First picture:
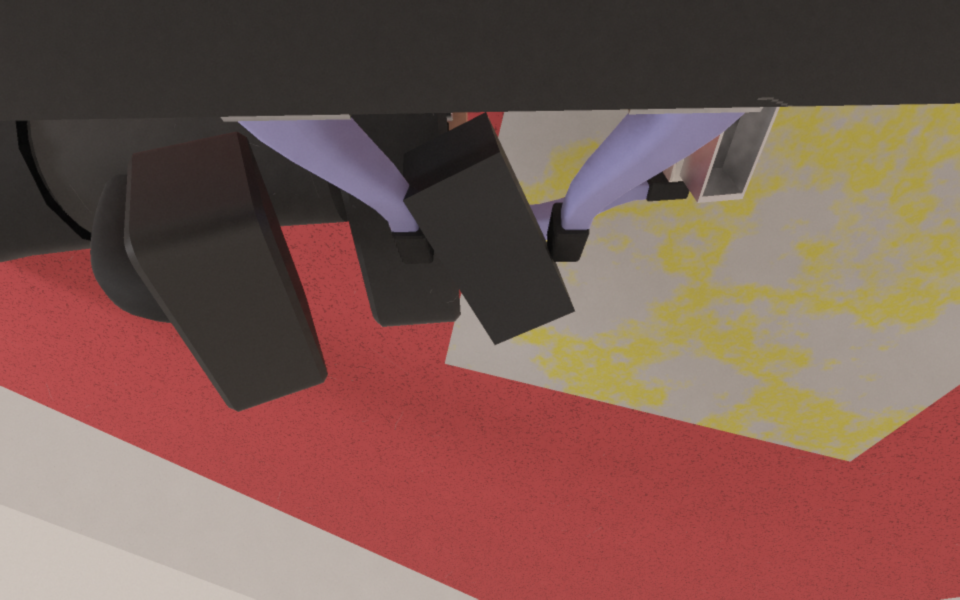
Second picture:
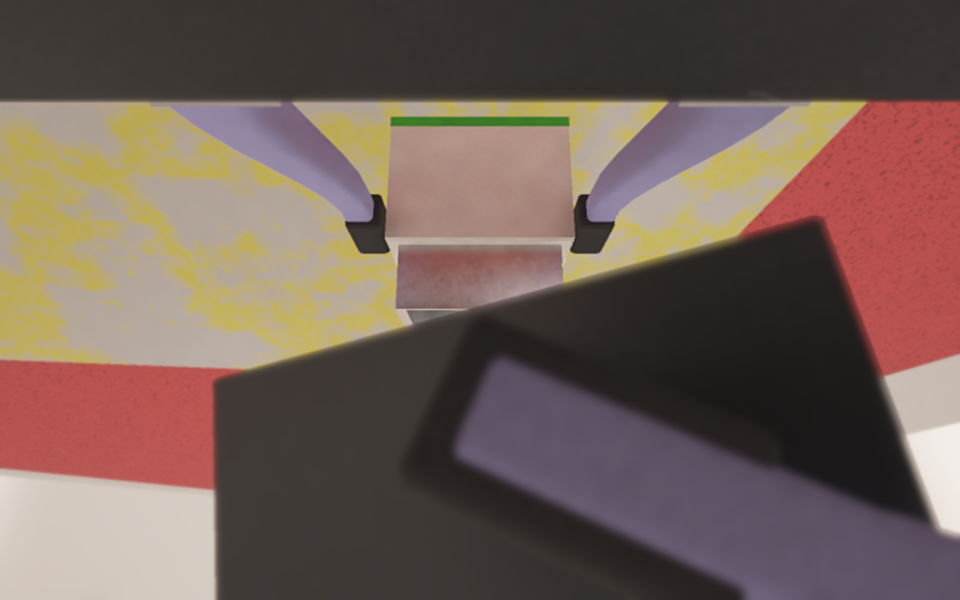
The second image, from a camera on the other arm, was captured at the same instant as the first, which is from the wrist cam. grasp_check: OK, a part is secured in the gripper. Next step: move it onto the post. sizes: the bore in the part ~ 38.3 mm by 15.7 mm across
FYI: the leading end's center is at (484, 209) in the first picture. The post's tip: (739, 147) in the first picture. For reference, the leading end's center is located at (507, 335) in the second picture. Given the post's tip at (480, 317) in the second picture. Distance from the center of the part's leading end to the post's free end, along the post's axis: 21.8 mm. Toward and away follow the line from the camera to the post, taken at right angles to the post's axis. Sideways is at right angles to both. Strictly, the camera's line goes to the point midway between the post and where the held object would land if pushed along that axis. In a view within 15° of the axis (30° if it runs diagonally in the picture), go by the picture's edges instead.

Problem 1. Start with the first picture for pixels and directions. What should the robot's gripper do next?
Tilt the part's rear end 4.5° to the left and 7.7° further from the camera, pivoting on its leading end. Twist it 23.1° clockwise, as seen from its rear end. Move the part 64 mm to the right and 41 mm further from the camera. Then guide it straight on.
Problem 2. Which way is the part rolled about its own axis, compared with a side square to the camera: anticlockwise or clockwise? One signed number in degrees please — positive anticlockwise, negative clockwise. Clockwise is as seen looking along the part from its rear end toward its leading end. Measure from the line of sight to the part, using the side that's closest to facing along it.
13.1
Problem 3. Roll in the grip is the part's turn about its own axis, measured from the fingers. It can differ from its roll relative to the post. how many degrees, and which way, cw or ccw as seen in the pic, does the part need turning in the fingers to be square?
24.1° cw
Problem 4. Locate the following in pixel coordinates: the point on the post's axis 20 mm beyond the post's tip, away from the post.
(774, 187)
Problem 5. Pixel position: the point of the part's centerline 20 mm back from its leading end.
(495, 253)
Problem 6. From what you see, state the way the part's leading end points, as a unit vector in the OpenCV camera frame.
[-0.10, -0.60, 0.79]
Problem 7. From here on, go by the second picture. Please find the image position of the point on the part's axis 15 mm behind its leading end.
(541, 526)
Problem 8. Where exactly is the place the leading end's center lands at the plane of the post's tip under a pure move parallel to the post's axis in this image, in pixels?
(504, 112)
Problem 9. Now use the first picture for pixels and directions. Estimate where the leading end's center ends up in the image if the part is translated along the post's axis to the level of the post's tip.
(475, 161)
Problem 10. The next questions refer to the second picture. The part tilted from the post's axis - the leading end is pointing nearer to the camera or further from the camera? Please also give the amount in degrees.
0.0°
